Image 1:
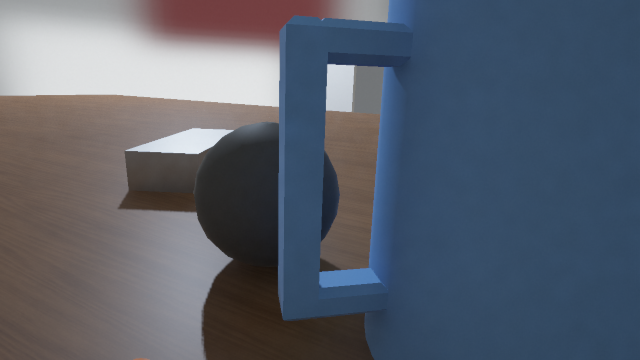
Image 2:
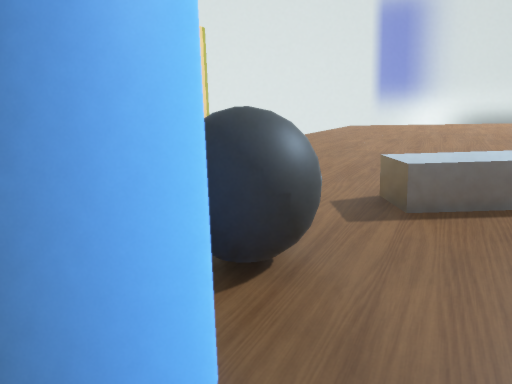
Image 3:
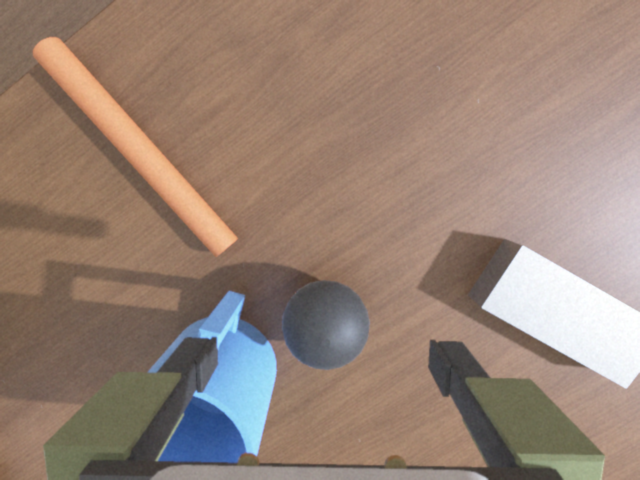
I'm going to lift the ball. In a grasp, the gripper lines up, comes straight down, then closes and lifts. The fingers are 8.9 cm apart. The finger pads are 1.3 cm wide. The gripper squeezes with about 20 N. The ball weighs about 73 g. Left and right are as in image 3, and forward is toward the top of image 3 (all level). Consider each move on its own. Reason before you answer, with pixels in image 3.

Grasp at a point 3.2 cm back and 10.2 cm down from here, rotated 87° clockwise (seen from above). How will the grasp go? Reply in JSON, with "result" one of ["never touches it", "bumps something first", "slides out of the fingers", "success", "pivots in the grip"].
Open fingertips: (321, 265) and (326, 387)
Their height above the table: 3.8 cm
Way in: clear.
The fingers overlap it by 2.3 cm from their tips.
Width at the pads: 5.9 cm
Once gripped, the pads press on it about 10° from head-on.
Weight: about 73 g
Center of mass: (325, 324), 0.2 cm horizontally from the middle of where it's gripped
The pads can hold that.
Answer: {"result": "success"}

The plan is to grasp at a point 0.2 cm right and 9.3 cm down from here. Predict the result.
Open fingertips: (258, 286) and (395, 288)
Their height above the table: 4.8 cm
Way in: clear.
Between the pads: nothing. They close 0.1 cm to the side of it.
Answer: The fingers miss it, and close on air.

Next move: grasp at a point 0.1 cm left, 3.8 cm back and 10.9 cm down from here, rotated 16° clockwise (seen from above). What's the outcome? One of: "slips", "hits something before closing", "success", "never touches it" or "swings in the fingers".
Open fingertips: (262, 315) and (382, 350)
Their height above the table: 3.2 cm
Way in: a finger hits the mug at (215, 353).
Answer: hits something before closing
